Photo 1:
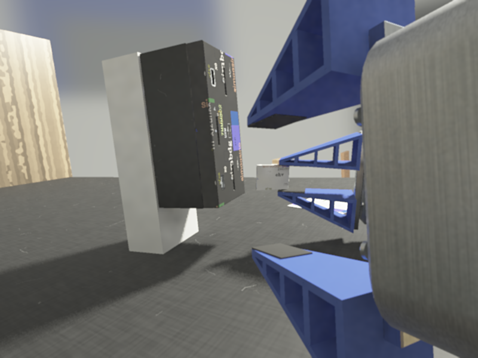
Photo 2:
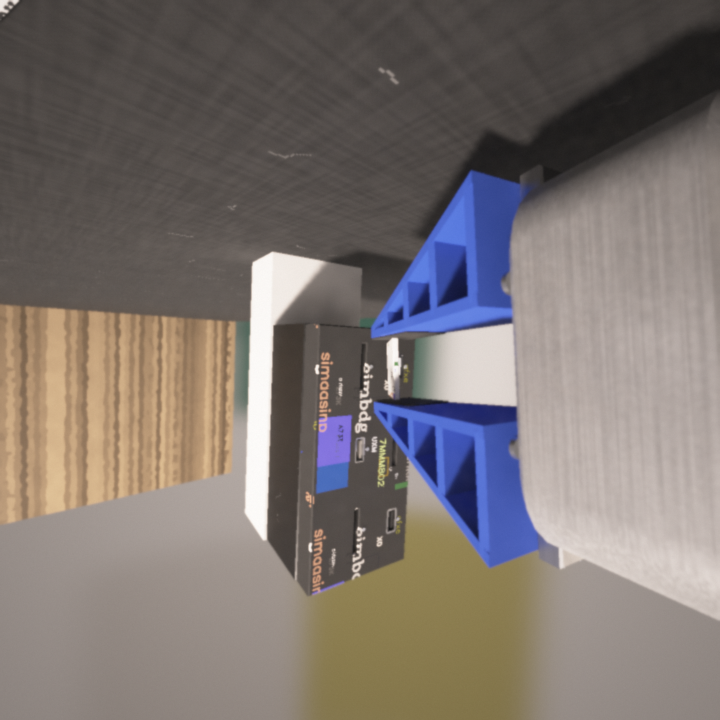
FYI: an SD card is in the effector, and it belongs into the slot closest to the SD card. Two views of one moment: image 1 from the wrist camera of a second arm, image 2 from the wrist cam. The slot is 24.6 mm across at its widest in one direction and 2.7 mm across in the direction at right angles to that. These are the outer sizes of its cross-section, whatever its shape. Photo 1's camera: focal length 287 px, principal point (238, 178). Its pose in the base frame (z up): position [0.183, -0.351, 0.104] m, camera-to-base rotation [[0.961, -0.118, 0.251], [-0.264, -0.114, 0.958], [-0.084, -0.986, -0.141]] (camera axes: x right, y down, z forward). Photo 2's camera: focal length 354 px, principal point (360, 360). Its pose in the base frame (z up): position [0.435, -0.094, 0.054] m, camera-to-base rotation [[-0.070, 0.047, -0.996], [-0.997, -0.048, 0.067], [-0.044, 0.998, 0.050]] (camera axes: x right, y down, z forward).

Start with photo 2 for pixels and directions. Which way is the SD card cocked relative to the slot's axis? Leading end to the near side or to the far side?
far side
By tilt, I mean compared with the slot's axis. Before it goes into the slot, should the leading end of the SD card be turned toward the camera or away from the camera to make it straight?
toward
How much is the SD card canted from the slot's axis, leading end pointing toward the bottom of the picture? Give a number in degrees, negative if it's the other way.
1
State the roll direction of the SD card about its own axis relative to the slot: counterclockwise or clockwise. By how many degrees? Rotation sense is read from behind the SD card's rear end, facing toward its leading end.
3° counterclockwise
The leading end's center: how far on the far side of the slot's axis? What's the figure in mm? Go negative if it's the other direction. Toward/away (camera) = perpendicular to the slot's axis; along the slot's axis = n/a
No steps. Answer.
-1
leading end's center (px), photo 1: (256, 177)
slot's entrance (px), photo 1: (233, 177)
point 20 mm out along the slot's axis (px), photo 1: (252, 177)
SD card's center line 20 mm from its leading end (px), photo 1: (276, 177)
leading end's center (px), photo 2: (389, 369)
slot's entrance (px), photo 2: (363, 366)
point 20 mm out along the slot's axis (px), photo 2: (386, 370)
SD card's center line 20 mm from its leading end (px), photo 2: (393, 369)
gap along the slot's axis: 23 mm
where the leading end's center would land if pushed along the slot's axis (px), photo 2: (362, 365)
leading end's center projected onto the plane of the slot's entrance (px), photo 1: (233, 178)
